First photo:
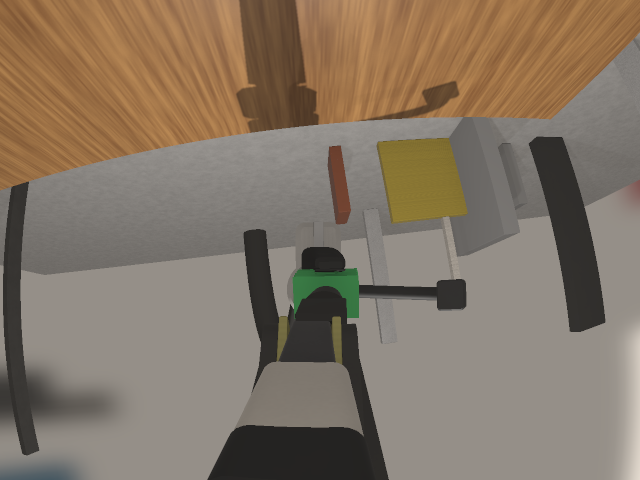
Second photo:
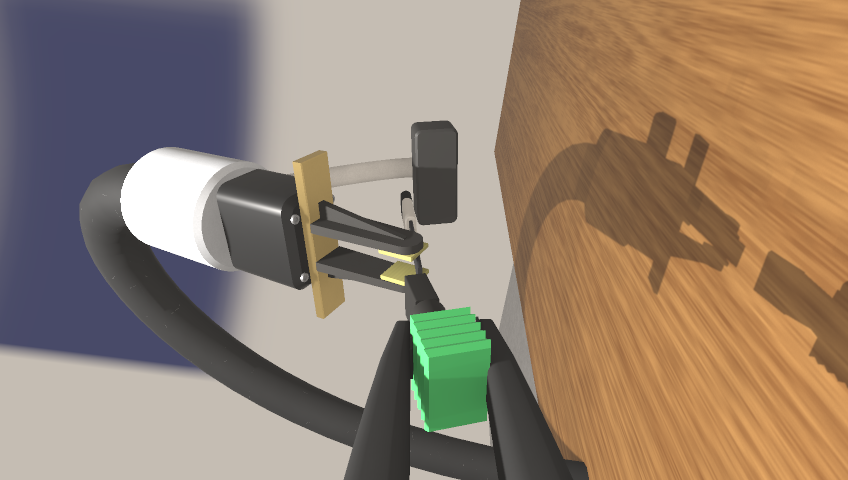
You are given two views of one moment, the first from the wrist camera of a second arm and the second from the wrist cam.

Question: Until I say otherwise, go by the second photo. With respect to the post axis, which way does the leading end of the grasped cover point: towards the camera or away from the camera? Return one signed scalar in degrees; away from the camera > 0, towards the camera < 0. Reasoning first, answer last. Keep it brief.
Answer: If it were straight, the grasped cover would be seen about 35° from end-on
It's seen about 33° from end-on
Its tail end leans 35 - 33 = 2° towards the camera, so its leading end points away from the camera
So: 2
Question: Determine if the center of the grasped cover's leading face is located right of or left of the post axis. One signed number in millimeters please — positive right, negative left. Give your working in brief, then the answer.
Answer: Leading end at [415, 294], post at [420, 278]
Gap along the axis ≈ 16.9 mm
Pushed straight on, it lands at [411, 273]
Its miss has a component of 7.6 px left
Scale that way ≈ 2.2 px/mm
Offset = 7.6 / 2.2 = 3.5 mm
So: -3.5
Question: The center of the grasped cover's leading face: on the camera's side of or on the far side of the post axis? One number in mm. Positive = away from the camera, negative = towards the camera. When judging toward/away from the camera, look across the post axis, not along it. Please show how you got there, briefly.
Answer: Leading end at [415, 294], post at [420, 278]
Gap along the axis ≈ 16.9 mm
Pushed straight on, it lands at [411, 273]
Its miss has a component of 6.7 px towards the camera
Scale that way ≈ 1.86 px/mm
Offset = 6.7 / 1.86 = 3.6 mm
So: -3.6
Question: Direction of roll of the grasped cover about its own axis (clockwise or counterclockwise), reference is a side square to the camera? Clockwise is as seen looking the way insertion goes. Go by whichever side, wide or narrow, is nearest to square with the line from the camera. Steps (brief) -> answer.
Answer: Across its leading end, its midline runs from [404, 295] to [426, 292]
Square to the camera, that would run from [405, 298] to [425, 289]
So it's rolled about 20° clockwise
So: clockwise
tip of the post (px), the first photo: [311, 324]
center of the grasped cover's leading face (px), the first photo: [321, 324]
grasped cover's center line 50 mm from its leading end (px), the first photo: [327, 292]
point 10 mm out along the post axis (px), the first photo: [312, 318]
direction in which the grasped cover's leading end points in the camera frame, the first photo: [-0.06, 0.10, -0.99]
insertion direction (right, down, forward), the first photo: [0.00, -0.04, -1.00]
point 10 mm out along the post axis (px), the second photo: [422, 290]
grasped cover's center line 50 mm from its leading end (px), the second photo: [449, 368]
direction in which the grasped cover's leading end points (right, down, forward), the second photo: [-0.24, -0.40, 0.89]
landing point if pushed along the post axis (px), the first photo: [321, 335]
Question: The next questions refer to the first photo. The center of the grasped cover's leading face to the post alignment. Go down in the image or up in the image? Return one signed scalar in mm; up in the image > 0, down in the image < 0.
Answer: 3.9
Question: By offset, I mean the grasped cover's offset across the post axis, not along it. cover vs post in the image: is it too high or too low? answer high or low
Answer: low
